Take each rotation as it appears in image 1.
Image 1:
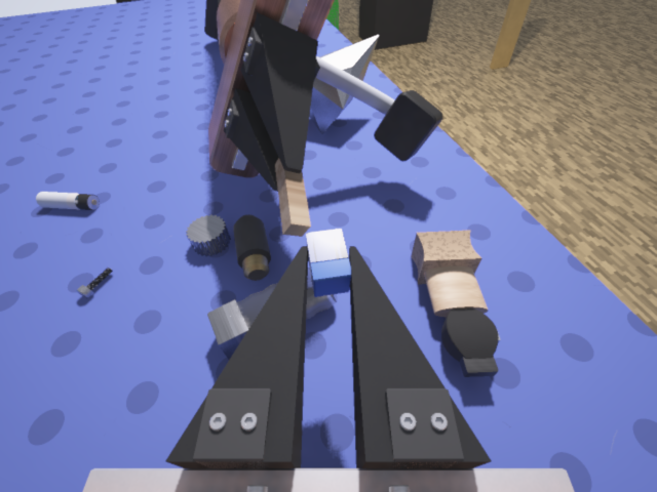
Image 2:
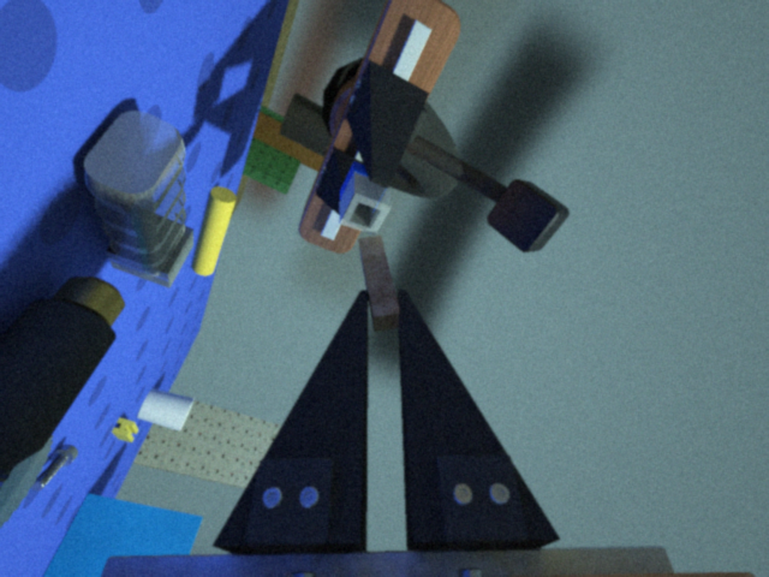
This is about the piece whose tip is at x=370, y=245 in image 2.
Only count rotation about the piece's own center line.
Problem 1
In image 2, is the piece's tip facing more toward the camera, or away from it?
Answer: Away
